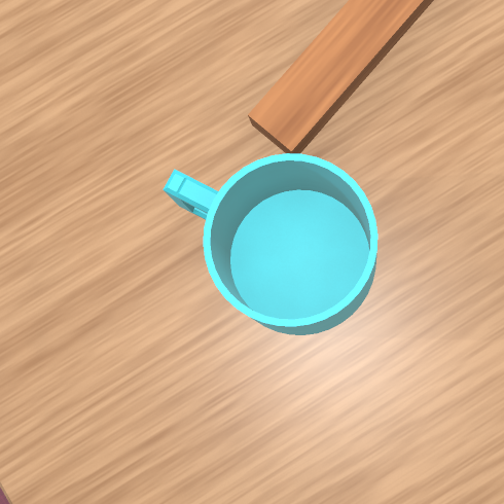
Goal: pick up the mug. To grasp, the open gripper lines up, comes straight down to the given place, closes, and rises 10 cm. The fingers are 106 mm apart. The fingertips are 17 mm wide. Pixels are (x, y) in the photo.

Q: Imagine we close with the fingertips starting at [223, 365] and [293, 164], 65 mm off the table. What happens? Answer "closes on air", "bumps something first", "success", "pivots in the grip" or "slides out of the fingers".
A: bumps something first
